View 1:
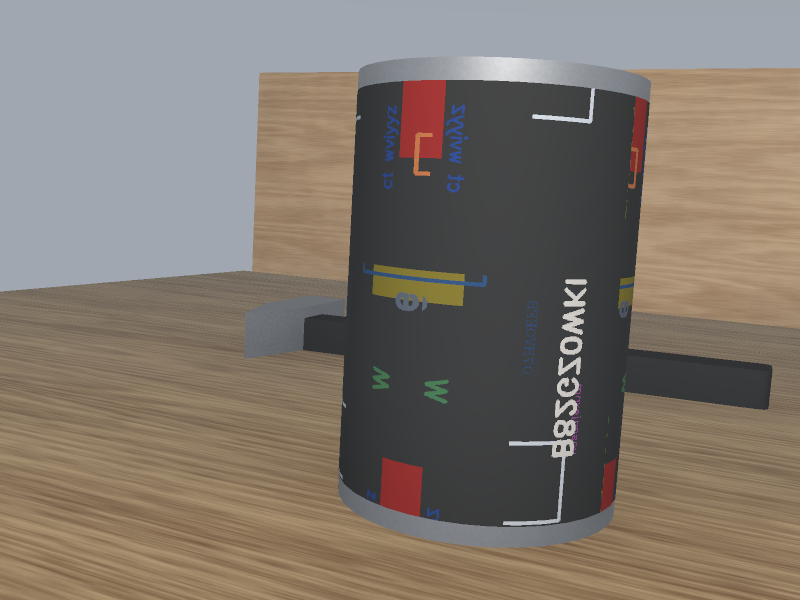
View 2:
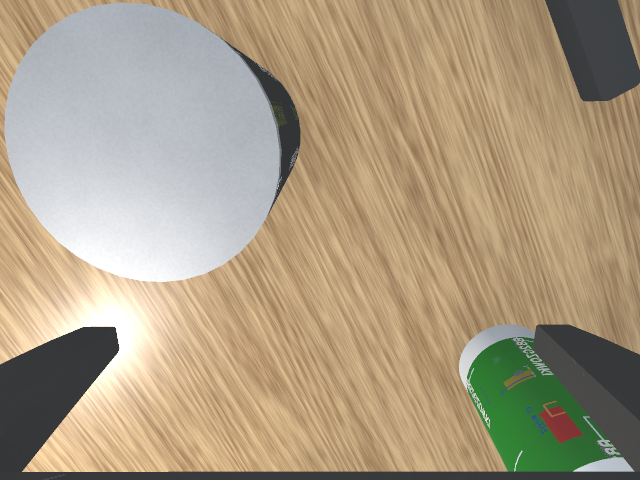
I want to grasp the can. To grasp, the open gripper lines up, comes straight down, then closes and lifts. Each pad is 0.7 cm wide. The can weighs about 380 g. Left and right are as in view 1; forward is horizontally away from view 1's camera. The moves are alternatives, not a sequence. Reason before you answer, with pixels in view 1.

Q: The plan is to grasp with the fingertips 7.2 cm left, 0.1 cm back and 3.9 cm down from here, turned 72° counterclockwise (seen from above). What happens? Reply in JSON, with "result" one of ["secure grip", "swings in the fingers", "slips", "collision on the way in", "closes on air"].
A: Open fingertips: [399, 153] and [588, 141]
Their height above the table: 9.2 cm
Way in: clear.
The fingers overlap it by 1.8 cm from their tips.
Width at the pads: 7.2 cm
Once gripped, the pads press on it about 5° from head-on.
Weight: about 380 g
Center of mass: [488, 292], 0.7 cm horizontally from the middle of where it's gripped
The pads can hold that.
Answer: {"result": "secure grip"}

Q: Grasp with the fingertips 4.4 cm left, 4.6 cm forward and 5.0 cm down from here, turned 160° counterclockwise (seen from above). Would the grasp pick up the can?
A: Open fingertips: [388, 187] and [691, 205]
Their height above the table: 8.1 cm
Way in: a finger hits the can at [397, 86].
Answer: No
